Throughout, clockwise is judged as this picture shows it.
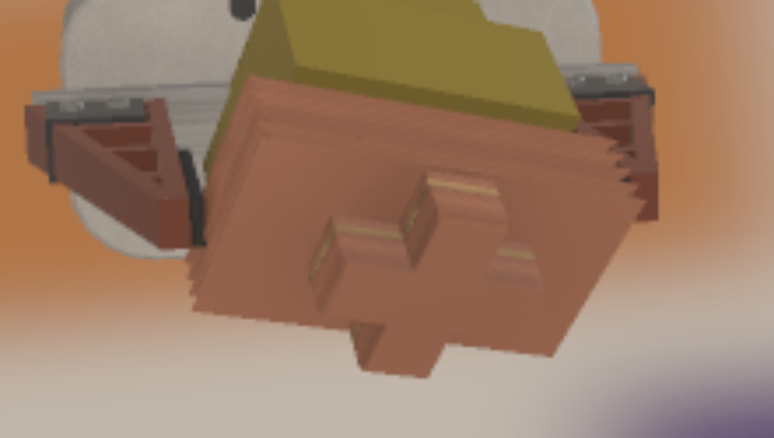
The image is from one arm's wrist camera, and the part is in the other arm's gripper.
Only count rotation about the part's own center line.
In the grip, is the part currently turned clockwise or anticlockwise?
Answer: clockwise

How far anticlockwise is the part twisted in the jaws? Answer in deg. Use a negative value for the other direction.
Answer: -17

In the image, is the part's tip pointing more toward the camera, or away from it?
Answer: toward
